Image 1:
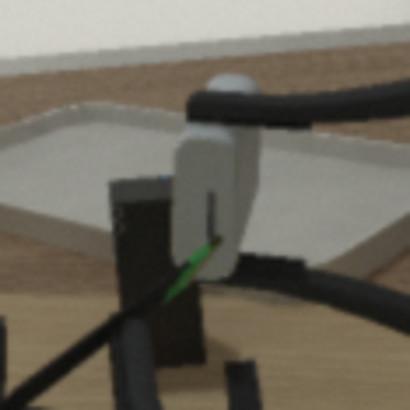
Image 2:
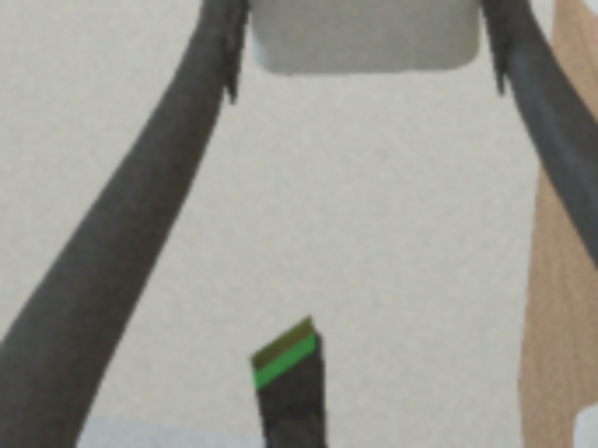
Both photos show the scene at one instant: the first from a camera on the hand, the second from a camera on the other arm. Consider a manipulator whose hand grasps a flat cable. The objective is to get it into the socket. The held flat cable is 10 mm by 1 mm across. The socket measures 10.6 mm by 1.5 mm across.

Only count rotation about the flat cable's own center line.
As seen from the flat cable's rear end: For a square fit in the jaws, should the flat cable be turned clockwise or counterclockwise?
counterclockwise
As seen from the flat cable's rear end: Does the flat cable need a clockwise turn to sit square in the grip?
no
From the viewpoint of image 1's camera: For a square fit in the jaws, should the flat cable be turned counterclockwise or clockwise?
counterclockwise
